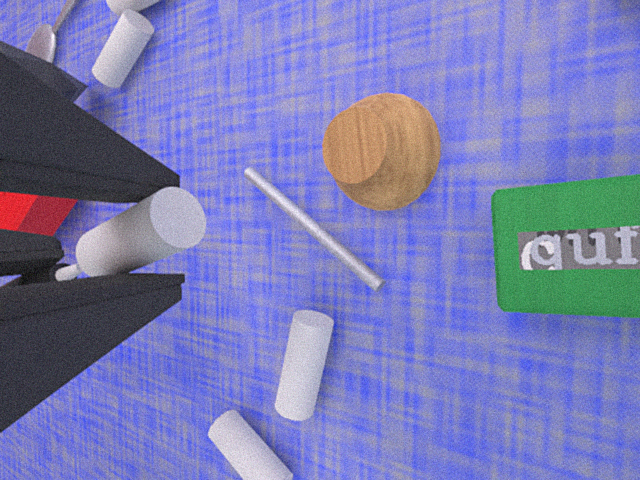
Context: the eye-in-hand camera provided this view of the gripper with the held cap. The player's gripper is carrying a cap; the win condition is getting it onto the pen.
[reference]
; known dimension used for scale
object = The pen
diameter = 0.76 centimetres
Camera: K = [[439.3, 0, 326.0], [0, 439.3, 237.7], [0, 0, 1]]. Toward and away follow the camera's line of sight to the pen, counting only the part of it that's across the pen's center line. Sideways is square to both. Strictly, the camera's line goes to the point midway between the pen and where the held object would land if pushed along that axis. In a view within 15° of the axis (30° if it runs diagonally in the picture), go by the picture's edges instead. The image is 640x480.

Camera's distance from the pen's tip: 12.4 cm
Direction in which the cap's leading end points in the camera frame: [-0.78, 0.26, 0.58]
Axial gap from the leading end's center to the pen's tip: 9.8 mm

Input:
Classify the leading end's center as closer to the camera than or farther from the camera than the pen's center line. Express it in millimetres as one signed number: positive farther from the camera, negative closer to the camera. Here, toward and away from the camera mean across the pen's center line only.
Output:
0.4
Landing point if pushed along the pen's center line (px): (81, 265)

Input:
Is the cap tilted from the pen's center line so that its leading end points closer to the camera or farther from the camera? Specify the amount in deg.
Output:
5 degrees farther
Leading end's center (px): (103, 254)
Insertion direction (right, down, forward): [-0.81, 0.29, 0.51]
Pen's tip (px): (80, 267)
